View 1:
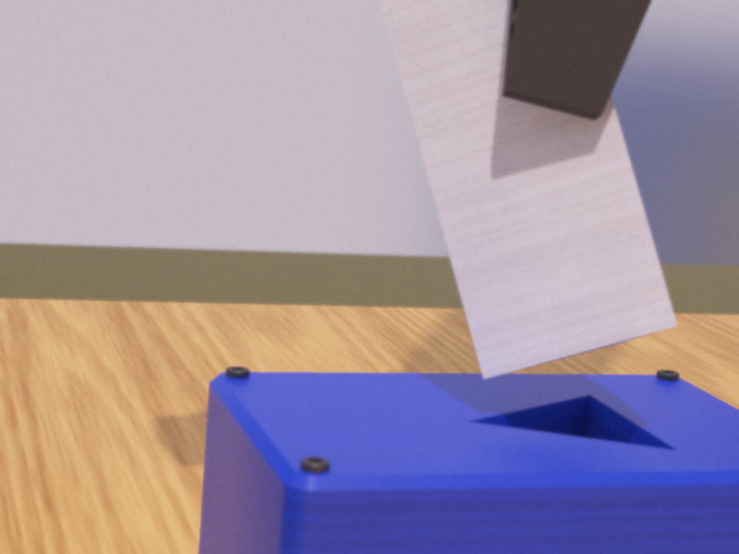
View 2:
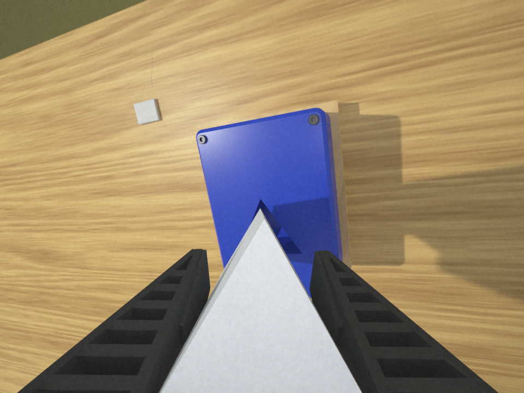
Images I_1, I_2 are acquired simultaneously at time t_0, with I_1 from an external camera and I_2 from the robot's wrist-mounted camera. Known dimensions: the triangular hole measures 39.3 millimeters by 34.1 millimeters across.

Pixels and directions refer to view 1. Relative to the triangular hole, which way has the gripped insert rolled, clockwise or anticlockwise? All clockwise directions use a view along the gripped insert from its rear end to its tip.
Clockwise
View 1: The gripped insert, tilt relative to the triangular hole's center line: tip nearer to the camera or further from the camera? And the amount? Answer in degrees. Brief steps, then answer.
If it were straight, the gripped insert would be seen about 78° from end-on
It's seen about 91° from end-on
Its rear end leans 91 - 78 = 13° further from the camera, so its tip points nearer to the camera
Answer: 13° nearer
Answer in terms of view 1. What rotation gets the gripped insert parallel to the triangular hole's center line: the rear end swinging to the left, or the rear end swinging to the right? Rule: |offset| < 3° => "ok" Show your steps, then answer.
Tip at (592, 349)
50 mm back along its center line: (522, 100)
If it were straight, that would be at (620, 87)
The difference has a component of 97.4 px to the left
At about 5.3 px/mm, that's 97.4 / 5.3 = 18.4 mm
Its rear end leans asin(18.4 / 50) = 22° that way, so its tip points to the right
Answer: Right
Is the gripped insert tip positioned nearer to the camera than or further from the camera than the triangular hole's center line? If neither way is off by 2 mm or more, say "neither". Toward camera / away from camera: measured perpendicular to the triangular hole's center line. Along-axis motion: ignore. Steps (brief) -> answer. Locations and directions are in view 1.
View 1: tip at (592, 349), triangular hole at (577, 421)
View 2: tip at (259, 249), triangular hole at (266, 236)
Let g be the gap along the axis, d the offset away from view 1's camera, and s the offset to the right in view 1
s ≈ 1.4 mm
In view 1 it looks 13.9 mm out along the axis: 0.97 g + 0.25 d = 13.9
In view 2 it looks 1.1 mm across the axis (right is positive): 0.96 d + 0.26 s = 1.1
Solving: g = 14.1 mm, d = 0.8 mm
Answer: neither
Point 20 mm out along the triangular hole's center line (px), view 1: (588, 319)
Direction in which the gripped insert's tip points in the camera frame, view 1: [0.26, 0.96, -0.09]
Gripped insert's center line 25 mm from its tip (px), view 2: (260, 260)
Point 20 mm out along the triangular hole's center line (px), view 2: (255, 252)
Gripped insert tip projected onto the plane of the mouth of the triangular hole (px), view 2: (267, 238)
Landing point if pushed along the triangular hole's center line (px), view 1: (585, 421)
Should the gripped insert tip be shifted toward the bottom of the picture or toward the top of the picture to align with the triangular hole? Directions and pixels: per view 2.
Up
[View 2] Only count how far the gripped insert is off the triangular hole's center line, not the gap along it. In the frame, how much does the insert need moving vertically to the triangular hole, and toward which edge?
1.5 mm, toward the top edge
